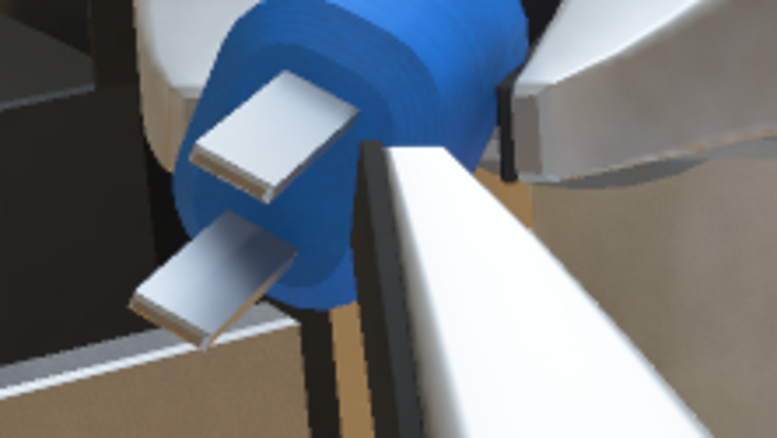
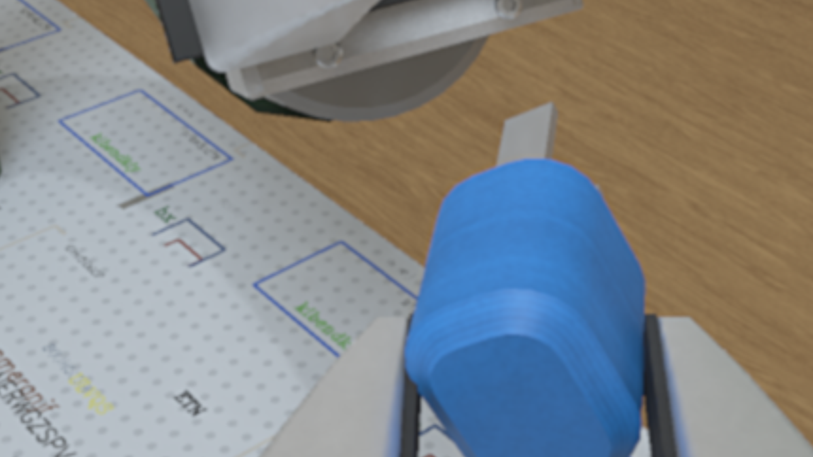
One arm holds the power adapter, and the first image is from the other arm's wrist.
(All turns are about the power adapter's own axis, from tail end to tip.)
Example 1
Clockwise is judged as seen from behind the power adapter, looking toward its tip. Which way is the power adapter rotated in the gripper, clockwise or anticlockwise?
anticlockwise
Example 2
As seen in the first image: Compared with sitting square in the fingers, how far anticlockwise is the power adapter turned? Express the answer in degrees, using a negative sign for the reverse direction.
-28
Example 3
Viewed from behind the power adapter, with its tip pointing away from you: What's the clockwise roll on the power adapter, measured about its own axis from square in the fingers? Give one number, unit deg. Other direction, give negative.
-28
